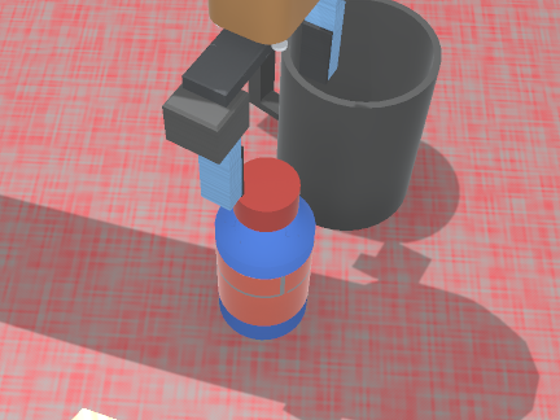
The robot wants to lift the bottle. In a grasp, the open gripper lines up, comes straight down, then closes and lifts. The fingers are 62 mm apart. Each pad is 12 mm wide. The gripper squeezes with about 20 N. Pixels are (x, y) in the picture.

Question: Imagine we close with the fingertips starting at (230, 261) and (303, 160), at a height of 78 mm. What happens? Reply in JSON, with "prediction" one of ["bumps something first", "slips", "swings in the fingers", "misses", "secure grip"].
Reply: {"prediction": "secure grip"}
